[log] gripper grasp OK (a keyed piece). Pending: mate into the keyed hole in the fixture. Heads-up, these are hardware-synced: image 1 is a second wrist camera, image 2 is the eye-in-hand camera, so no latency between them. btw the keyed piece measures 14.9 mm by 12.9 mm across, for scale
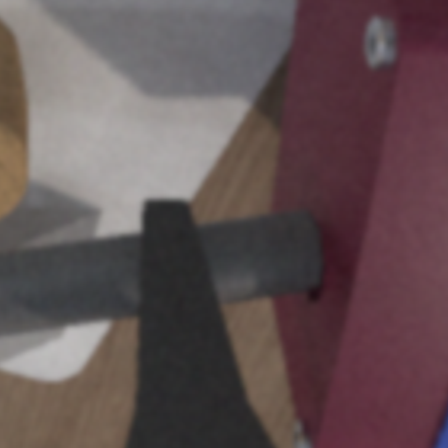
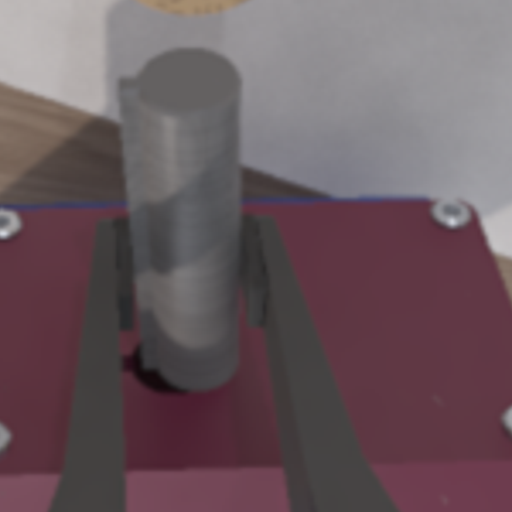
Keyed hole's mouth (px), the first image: [315, 264]
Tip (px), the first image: [313, 247]
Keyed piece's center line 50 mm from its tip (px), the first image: [10, 290]
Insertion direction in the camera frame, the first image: [1.00, -0.02, 0.04]
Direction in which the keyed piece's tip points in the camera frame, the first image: [0.99, -0.14, 0.08]
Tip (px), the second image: [197, 358]
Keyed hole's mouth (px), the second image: [171, 362]
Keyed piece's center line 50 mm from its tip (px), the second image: [189, 122]
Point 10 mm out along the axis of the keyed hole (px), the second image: [172, 317]
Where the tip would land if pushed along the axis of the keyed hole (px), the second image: [197, 362]
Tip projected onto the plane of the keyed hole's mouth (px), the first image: [318, 246]

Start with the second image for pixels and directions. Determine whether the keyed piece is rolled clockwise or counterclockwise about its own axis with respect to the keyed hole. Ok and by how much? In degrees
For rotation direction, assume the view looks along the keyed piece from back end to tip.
0 degrees

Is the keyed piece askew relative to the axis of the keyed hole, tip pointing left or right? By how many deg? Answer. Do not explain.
Right, 3 degrees

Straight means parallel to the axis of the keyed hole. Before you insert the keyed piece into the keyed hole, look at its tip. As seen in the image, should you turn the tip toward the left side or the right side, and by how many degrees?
The left side, 3 degrees

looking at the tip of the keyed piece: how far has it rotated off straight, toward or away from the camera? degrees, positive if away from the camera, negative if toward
+7°
